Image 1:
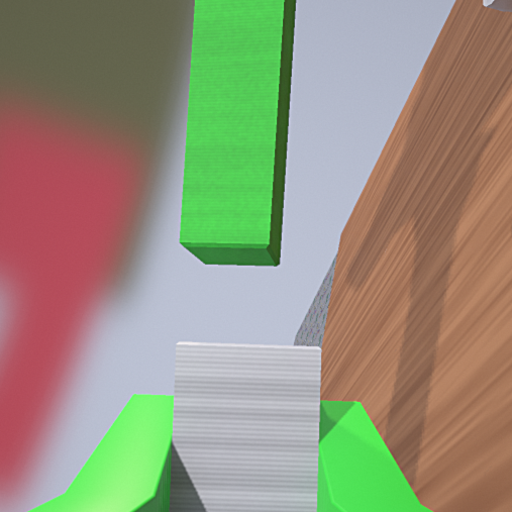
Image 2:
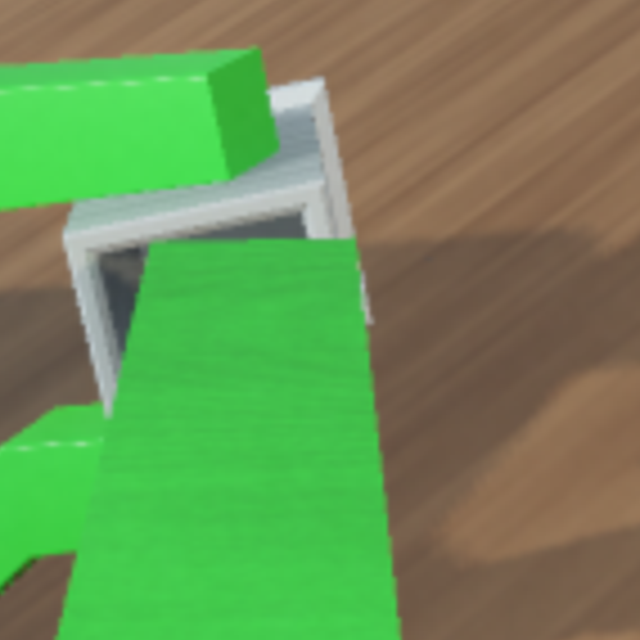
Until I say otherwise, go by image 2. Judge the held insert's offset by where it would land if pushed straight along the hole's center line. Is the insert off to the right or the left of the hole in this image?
The right
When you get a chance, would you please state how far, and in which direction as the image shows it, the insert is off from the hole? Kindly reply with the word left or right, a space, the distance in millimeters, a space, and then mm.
right 2.6 mm
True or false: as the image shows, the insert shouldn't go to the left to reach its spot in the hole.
False
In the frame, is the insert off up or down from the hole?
up
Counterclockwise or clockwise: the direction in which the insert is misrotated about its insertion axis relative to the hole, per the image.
clockwise
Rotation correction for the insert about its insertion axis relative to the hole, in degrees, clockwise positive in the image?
-10
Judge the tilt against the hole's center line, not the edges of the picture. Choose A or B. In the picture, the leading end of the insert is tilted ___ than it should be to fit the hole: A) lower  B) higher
B
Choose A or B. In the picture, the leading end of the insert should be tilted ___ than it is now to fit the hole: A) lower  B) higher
A
